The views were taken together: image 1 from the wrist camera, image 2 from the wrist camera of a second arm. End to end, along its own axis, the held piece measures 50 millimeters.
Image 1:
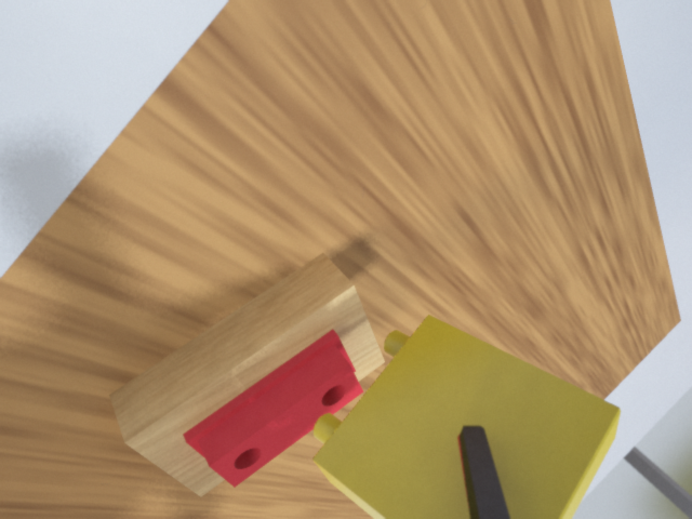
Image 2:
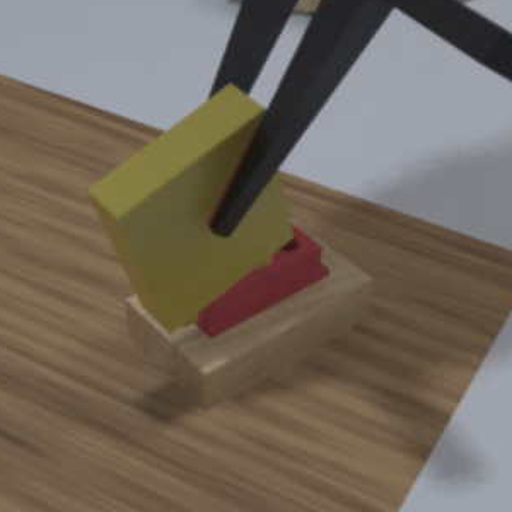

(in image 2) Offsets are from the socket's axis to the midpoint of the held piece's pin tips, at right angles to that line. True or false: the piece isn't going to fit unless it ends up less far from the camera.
False
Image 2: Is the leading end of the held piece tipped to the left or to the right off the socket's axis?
right
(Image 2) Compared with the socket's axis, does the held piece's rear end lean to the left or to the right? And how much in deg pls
left, 12°
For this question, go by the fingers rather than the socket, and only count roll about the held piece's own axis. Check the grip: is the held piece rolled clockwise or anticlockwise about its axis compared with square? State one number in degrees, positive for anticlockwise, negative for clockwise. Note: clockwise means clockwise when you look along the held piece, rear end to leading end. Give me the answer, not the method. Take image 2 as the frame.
+12
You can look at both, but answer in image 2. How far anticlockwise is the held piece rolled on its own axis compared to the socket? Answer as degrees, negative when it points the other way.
-1
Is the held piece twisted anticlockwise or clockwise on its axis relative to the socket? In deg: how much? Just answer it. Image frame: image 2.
clockwise, 1°
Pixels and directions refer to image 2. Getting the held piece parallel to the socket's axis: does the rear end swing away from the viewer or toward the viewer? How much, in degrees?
away, 12°
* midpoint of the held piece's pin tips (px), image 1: (357, 380)
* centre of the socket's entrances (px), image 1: (291, 426)
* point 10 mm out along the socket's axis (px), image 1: (311, 458)
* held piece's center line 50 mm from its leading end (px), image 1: (568, 515)
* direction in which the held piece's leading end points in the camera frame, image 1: [-0.73, -0.34, 0.59]
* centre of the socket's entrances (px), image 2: (252, 261)
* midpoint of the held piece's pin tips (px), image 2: (223, 288)
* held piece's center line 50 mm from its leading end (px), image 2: (175, 148)
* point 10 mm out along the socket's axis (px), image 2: (253, 232)
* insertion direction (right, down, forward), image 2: [-0.02, 0.63, 0.77]
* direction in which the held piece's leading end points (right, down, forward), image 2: [0.19, 0.46, 0.87]
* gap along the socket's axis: 6.8 mm
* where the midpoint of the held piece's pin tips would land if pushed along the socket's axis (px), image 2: (223, 308)
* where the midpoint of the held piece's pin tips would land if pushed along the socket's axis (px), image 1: (341, 361)
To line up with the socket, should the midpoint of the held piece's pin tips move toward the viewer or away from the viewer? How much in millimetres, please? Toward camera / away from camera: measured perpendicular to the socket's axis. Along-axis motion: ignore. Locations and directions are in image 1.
away, 10.1 mm
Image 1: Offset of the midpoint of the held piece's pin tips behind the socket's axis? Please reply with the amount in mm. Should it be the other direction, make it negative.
-10.1
